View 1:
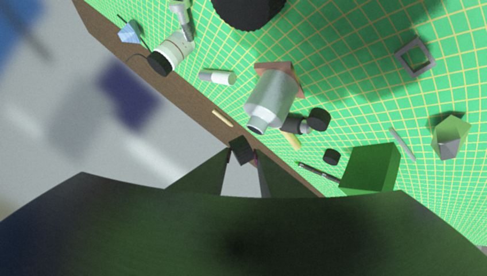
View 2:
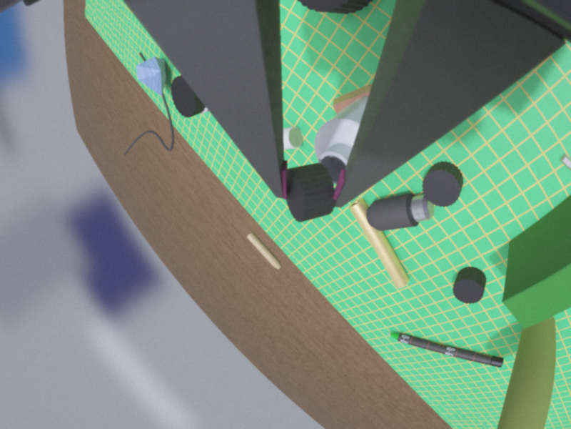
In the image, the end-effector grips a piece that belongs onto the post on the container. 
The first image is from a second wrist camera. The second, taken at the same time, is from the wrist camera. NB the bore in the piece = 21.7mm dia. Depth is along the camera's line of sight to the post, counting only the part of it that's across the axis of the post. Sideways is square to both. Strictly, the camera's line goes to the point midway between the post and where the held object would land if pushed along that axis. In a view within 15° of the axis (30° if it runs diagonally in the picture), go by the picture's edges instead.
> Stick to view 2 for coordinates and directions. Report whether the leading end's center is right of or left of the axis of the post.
Right
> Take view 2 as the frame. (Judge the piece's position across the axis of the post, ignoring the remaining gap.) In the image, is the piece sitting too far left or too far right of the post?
Right
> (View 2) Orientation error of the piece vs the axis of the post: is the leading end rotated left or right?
Right
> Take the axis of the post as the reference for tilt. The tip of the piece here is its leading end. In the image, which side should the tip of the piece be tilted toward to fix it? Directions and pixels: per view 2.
Left
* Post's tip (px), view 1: (254, 130)
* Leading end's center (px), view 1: (248, 146)
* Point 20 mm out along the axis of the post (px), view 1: (245, 147)
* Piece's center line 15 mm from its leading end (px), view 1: (235, 153)
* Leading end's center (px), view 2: (322, 189)
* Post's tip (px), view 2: (334, 168)
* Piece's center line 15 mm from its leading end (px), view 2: (294, 195)
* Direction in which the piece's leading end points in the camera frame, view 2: [0.93, -0.23, 0.30]
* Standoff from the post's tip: 17.5 mm
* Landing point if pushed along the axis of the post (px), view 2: (338, 171)
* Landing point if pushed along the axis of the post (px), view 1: (256, 131)
